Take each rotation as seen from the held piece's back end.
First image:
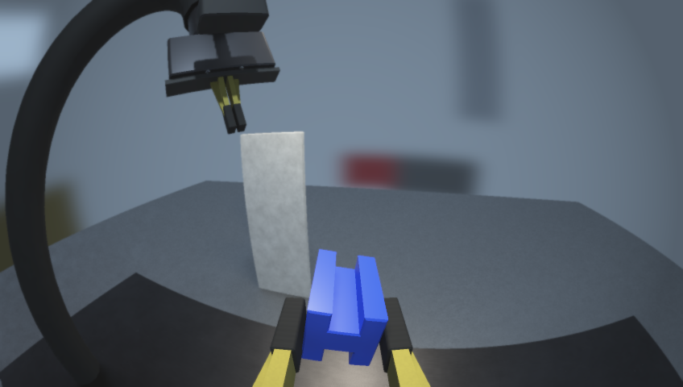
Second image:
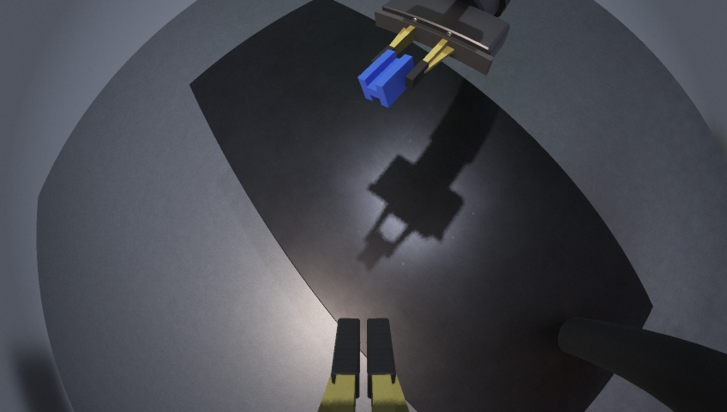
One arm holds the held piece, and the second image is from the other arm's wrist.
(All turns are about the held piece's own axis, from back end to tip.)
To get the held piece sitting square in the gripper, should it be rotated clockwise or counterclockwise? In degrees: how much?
counterclockwise, 10°
